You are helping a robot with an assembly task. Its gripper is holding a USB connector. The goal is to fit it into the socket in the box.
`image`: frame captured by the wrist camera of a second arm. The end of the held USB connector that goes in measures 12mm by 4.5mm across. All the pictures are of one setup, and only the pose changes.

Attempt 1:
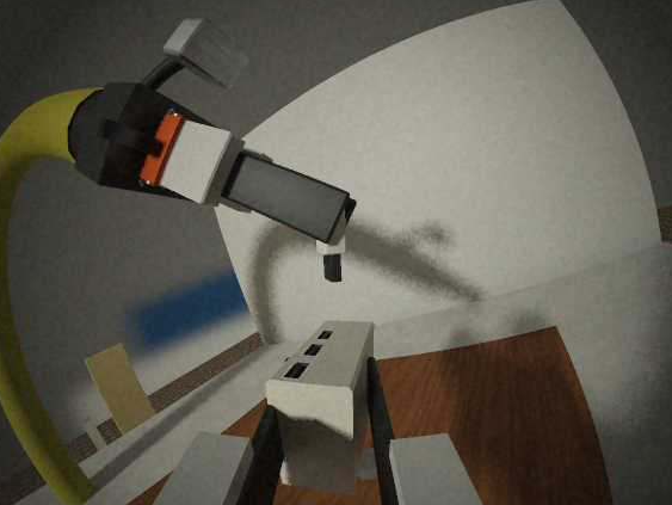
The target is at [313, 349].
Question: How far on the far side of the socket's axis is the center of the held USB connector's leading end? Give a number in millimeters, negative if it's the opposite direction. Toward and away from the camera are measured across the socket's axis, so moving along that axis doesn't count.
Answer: 24

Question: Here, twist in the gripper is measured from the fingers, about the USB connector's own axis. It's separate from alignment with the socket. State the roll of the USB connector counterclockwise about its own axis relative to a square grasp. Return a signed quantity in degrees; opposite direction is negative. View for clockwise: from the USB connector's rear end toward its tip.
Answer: 30

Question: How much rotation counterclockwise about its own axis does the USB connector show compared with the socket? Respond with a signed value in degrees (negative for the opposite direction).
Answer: 30

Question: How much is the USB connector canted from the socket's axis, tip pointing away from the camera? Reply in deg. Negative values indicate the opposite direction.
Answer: 3

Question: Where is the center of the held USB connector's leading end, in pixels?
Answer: [332, 280]

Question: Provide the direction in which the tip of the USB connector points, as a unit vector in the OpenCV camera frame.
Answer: [0.05, 0.99, 0.16]

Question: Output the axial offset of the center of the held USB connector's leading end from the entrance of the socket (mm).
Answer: 24 mm

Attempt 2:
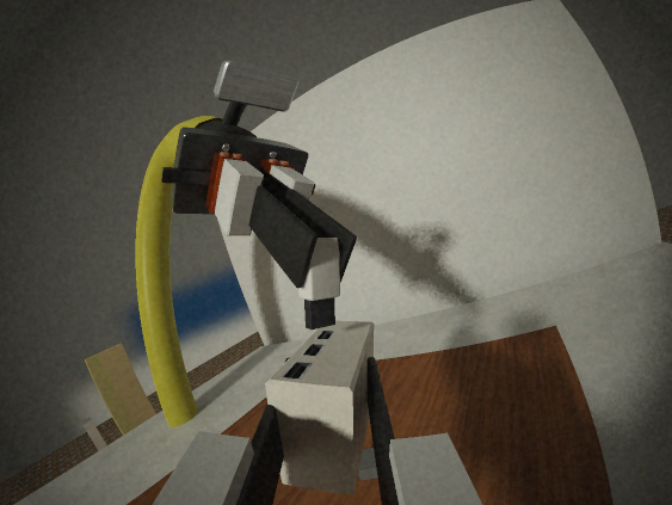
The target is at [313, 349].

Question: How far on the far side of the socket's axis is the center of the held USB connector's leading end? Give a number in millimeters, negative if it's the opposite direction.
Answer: 9

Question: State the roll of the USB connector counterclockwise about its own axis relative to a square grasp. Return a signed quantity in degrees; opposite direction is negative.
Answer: 0

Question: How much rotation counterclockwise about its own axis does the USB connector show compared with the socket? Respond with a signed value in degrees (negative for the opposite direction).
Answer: -40

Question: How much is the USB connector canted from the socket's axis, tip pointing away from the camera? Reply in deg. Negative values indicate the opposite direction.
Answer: 0

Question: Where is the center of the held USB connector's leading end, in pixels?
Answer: [320, 326]

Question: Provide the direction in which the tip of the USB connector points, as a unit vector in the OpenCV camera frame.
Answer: [0.02, 1.00, 0.09]

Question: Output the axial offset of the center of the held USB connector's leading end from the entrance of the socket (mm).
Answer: 7 mm

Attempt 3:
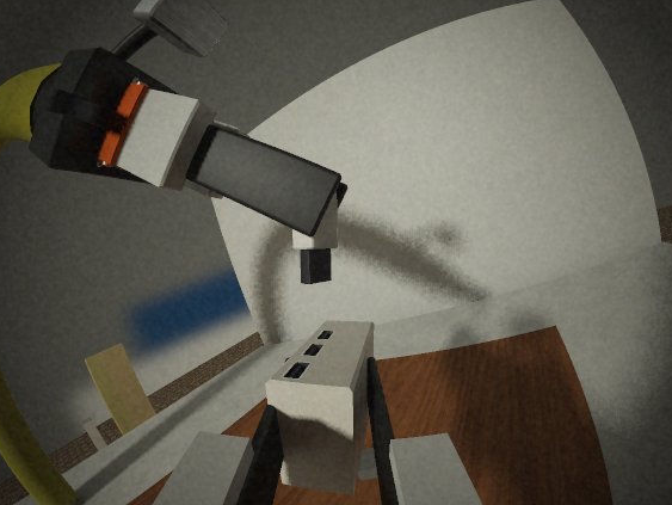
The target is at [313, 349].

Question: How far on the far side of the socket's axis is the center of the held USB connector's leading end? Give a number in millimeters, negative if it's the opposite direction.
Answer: 0

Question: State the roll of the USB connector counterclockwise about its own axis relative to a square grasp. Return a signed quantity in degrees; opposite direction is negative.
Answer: -30

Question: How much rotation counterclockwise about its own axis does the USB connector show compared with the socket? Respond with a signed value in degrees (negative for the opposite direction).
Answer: -26

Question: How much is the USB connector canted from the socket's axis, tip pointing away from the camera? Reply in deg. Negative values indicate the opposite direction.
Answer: 0

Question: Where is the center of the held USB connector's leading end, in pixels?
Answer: [316, 282]

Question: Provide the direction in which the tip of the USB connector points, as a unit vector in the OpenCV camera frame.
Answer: [0.02, 0.99, 0.11]

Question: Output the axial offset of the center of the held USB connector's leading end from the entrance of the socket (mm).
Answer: 26 mm

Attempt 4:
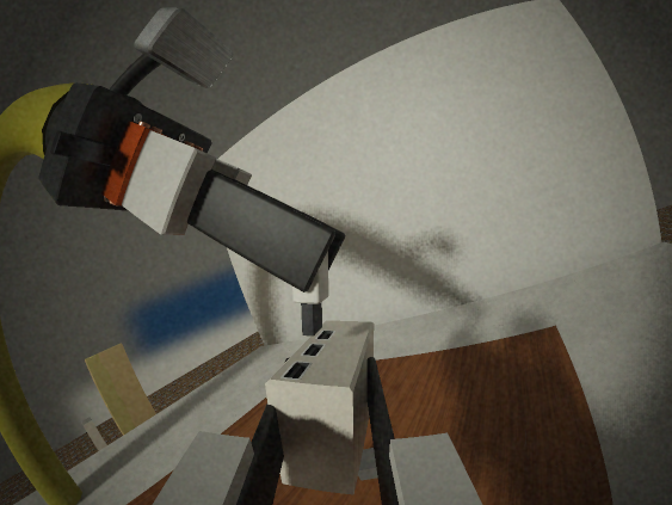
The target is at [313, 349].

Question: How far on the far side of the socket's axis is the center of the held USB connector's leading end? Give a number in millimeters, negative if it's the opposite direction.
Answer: 0

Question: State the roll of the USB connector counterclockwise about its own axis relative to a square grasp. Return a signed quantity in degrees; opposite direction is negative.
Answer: 0

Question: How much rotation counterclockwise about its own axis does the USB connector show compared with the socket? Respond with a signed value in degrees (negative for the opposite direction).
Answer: 0

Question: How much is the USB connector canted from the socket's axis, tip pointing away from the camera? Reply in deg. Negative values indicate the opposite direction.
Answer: 0

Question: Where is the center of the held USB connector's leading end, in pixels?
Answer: [312, 331]

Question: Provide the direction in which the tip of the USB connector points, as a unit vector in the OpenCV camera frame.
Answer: [0.01, 1.00, 0.10]

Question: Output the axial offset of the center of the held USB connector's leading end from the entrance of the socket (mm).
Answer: 7 mm

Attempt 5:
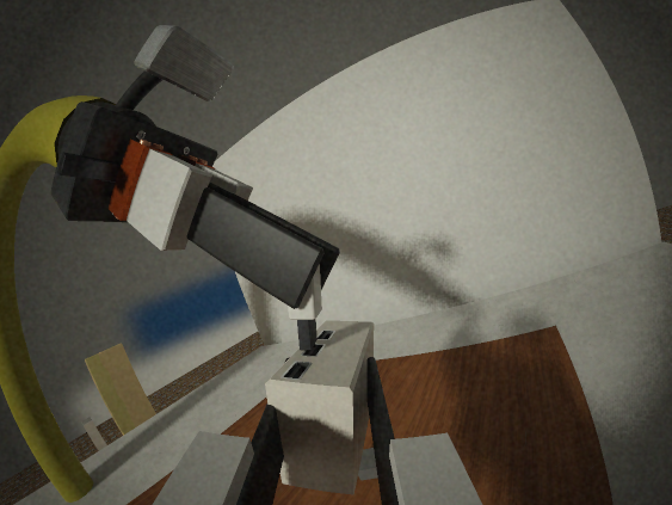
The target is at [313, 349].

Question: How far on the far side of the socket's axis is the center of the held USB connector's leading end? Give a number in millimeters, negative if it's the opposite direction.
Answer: 2

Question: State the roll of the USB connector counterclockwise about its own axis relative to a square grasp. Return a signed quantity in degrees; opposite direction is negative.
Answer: 9

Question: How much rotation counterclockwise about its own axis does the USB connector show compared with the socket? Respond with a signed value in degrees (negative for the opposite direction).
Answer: 5

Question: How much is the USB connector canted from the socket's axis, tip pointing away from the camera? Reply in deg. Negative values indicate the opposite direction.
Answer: 1

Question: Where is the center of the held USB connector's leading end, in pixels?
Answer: [308, 344]

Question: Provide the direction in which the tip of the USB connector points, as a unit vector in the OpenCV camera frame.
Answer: [0.04, 0.99, 0.13]

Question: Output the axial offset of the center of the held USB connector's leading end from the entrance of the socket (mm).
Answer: 1 mm

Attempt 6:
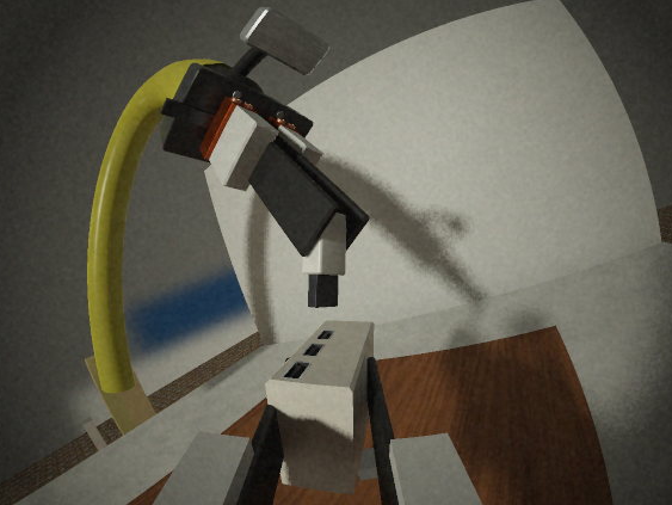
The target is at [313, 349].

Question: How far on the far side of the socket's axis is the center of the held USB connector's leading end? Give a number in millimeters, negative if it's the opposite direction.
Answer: 2

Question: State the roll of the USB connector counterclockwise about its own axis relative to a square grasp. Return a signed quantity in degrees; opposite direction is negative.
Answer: -1

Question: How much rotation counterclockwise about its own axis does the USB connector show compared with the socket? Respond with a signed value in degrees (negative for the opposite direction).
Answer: -29

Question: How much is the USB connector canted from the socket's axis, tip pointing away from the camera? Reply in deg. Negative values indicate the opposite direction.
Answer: -7

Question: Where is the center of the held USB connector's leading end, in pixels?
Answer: [323, 306]

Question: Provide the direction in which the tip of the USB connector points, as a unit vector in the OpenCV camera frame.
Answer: [-0.03, 1.00, -0.03]

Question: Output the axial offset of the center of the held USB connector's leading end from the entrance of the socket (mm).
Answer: 16 mm
